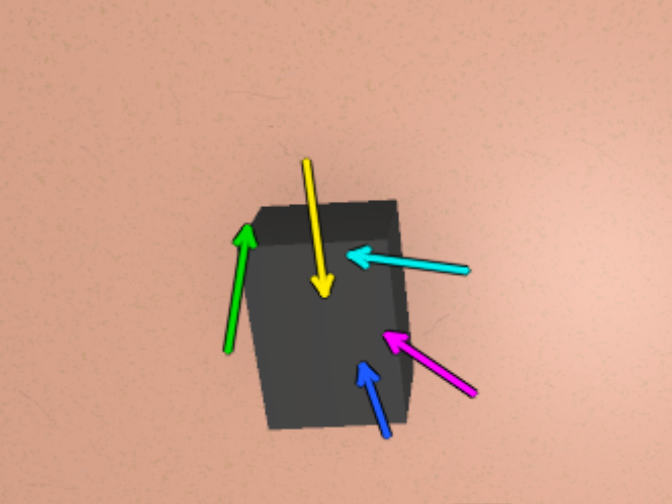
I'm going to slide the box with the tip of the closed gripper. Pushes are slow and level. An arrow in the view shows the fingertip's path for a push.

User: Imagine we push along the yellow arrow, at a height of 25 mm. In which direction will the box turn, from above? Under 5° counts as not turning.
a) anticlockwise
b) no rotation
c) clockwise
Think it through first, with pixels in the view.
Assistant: The push goes from (306, 161) to (324, 293).
In the view, it goes mostly down.
The center of mass is at (333, 313). Projected to the push's height, it's at (328, 327).
The push's line passes through the center of mass.
Pushing down, through the center of mass, slides it with almost no turn.
Answer: b
